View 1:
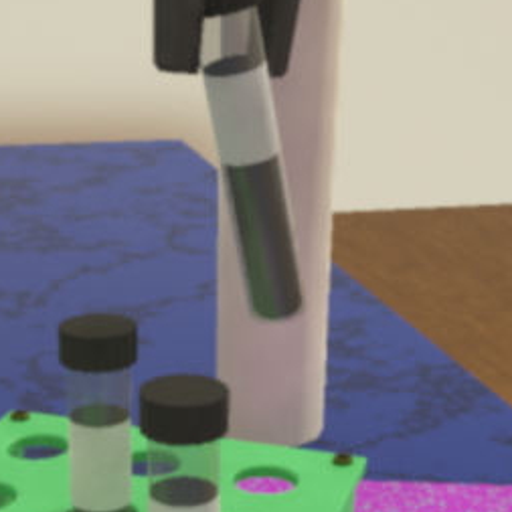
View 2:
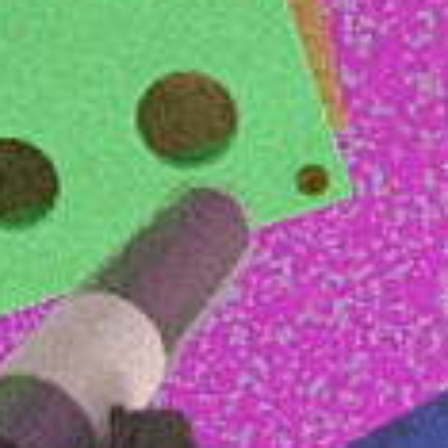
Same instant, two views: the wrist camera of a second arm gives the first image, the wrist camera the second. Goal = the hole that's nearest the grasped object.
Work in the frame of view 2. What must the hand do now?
Swing the grasped object's back end 15° right, pivoting on its tip. Shift the grasped object 4.6 mm left. Then slide it straight in.
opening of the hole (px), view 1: (264, 478)
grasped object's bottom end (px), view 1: (279, 310)
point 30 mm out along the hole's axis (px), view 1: (267, 373)
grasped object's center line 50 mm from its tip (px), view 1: (245, 132)
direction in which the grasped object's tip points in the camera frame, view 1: [0.18, 0.87, 0.47]
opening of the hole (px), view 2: (185, 121)
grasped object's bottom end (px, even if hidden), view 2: (208, 225)
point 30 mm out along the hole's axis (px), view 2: (179, 184)
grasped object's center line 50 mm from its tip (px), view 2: (86, 371)
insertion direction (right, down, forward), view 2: [0.12, -0.46, 0.88]
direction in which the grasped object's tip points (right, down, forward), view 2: [0.38, -0.40, 0.83]
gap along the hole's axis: 46.2 mm
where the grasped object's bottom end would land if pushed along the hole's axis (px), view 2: (212, 121)
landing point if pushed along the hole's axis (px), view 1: (274, 473)
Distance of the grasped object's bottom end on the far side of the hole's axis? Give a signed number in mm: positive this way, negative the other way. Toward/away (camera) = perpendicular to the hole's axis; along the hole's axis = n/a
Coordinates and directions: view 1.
3.7
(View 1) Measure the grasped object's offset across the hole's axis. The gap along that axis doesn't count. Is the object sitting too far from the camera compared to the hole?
Yes
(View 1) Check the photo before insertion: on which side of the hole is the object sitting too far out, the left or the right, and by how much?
The right, 2.7 mm
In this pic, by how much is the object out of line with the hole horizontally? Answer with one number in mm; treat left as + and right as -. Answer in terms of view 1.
-2.7 mm
